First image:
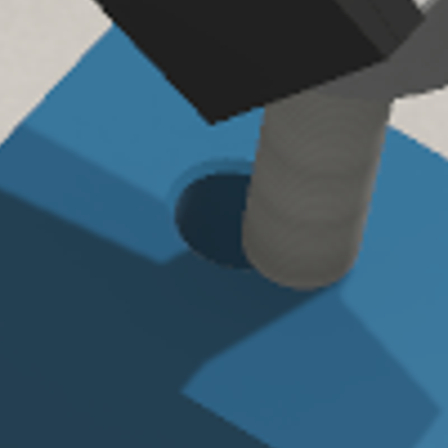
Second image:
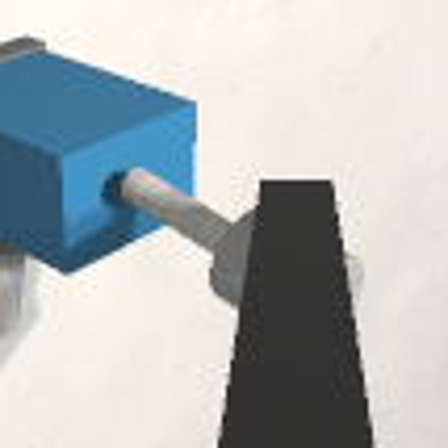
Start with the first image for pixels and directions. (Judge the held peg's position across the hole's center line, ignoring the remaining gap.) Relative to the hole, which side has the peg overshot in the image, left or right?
Right
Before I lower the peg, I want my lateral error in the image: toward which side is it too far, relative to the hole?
The right.
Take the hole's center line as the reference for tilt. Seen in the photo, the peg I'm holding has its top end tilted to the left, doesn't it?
Yes
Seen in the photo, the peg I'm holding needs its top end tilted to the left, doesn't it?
No
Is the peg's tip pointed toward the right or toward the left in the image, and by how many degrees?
Toward the right, 2.5°
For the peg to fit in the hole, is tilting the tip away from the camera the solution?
No
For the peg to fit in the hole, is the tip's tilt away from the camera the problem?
Yes
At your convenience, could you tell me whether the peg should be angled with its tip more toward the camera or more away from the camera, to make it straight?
Toward
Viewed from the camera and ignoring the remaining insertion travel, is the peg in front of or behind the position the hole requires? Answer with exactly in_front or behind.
in_front
